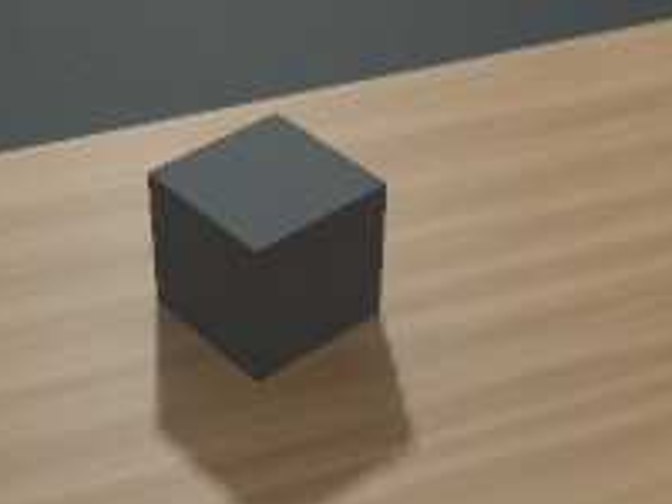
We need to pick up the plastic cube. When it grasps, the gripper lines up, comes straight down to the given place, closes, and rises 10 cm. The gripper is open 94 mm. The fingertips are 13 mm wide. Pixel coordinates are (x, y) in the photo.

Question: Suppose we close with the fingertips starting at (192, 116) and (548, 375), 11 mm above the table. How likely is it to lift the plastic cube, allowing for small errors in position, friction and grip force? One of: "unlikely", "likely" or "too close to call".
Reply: too close to call
